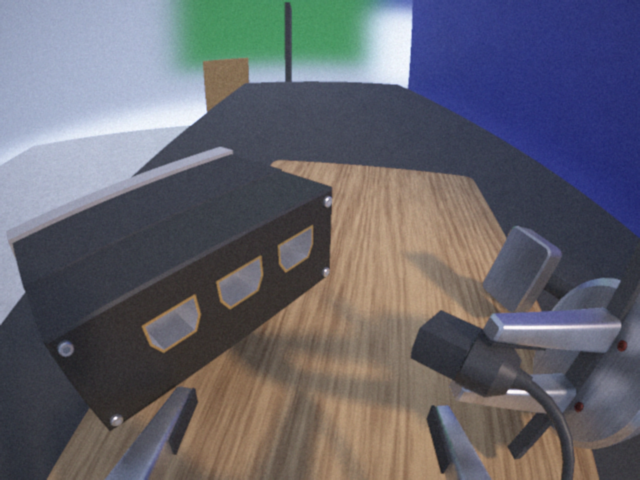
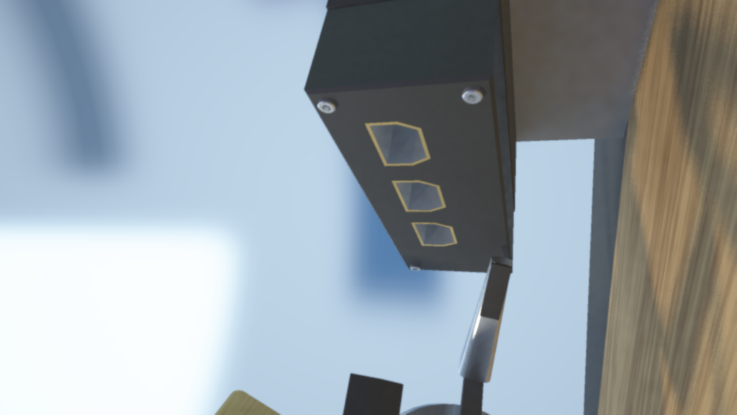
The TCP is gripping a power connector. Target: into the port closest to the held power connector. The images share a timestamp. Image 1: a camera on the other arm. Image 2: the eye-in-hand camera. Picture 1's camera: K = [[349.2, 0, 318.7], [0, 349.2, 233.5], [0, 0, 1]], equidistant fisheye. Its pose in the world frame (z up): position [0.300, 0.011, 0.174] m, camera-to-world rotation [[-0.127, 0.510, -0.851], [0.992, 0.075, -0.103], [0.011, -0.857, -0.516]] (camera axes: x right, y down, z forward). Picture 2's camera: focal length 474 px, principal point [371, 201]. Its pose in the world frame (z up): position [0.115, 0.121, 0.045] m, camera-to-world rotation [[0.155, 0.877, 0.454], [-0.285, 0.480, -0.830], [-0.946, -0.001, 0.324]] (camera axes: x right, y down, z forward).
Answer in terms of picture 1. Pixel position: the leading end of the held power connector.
[424, 334]

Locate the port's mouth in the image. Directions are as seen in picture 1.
[296, 250]

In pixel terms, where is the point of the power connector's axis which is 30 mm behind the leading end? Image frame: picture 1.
[500, 371]

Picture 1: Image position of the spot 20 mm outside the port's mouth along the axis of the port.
[331, 266]

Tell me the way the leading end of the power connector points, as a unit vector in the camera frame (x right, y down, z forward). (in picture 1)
[-0.76, -0.33, 0.57]

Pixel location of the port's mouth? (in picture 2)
[400, 145]

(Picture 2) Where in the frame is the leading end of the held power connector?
[376, 381]

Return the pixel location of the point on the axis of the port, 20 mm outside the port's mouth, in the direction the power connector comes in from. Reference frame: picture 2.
[391, 199]

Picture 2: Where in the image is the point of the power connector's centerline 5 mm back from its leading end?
[373, 401]

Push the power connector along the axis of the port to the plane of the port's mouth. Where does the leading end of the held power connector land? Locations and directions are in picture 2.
[408, 164]

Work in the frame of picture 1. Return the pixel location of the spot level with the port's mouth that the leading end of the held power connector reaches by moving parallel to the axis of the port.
[279, 260]

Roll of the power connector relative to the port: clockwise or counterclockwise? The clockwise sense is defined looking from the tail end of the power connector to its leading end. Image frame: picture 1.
clockwise

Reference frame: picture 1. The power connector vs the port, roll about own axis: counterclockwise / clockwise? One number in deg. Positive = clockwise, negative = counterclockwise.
18.2

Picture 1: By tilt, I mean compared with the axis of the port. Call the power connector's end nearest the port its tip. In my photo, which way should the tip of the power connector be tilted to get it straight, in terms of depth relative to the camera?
Toward the camera

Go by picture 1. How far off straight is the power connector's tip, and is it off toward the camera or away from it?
2.0°, away from the camera

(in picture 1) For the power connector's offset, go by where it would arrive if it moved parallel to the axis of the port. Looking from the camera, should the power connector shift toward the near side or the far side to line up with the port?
Far side

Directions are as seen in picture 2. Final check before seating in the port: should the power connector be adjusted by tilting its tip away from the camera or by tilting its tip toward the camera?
It should be adjusted by tilting its tip 1.9° away from the camera.

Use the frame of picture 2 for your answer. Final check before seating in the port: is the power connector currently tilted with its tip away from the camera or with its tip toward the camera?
It is tilted with its tip 1.9° toward the camera.
